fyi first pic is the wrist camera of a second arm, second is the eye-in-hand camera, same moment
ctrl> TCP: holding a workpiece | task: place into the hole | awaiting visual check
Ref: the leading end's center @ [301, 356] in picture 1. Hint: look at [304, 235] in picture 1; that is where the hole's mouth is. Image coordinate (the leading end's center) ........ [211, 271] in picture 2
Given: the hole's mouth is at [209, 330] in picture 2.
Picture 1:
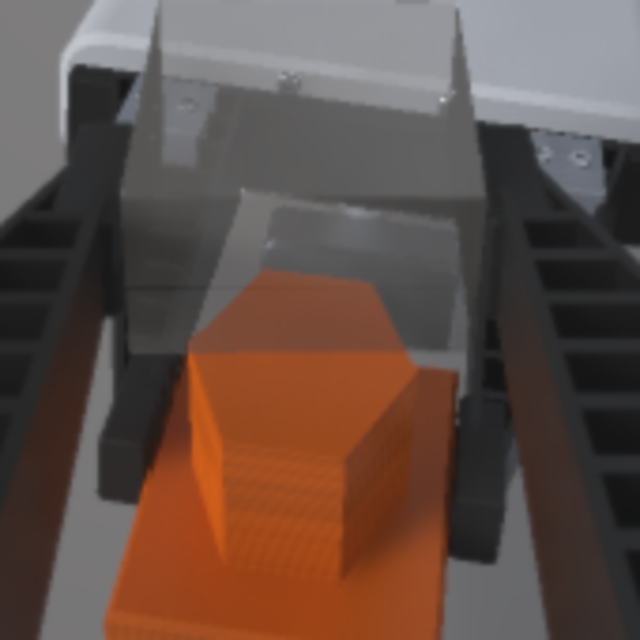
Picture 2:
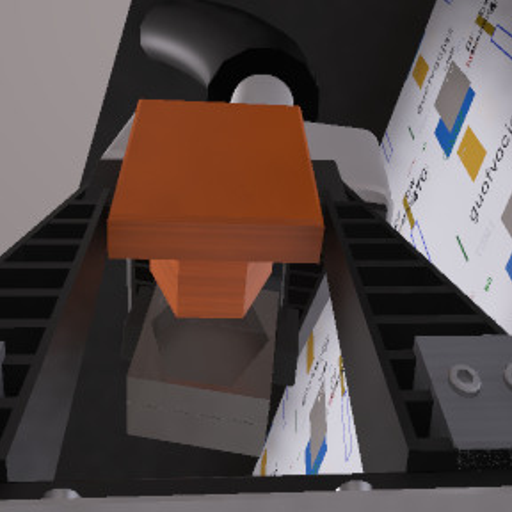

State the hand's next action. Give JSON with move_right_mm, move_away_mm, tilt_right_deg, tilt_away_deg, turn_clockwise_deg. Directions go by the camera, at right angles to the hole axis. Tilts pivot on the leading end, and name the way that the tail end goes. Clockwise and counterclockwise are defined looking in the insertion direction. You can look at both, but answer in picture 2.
{"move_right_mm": 0.7, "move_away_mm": 5.8, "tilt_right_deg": 0, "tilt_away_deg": 0, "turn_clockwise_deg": 9}
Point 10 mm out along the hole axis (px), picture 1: [302, 291]
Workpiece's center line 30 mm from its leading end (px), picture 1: [298, 493]
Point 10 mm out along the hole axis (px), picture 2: [211, 306]
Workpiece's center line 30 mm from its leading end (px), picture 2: [217, 181]
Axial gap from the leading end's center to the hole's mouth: 29.6 mm
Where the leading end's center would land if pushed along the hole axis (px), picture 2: [205, 349]
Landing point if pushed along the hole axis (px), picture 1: [305, 200]
